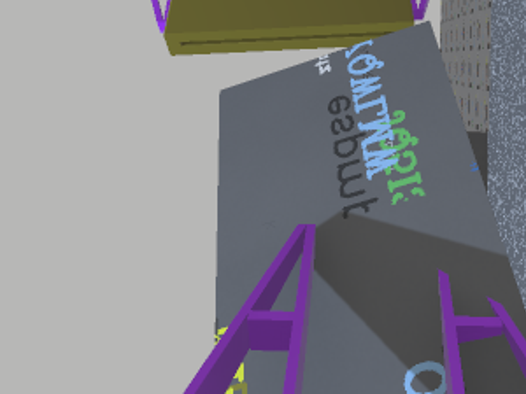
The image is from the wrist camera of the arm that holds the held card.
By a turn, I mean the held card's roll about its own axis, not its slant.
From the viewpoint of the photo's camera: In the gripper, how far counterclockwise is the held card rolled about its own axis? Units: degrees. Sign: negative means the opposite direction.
17
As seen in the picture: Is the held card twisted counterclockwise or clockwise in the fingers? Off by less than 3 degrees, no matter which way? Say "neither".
counterclockwise
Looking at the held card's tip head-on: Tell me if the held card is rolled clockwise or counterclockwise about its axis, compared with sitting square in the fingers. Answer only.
clockwise
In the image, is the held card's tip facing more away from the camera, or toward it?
away
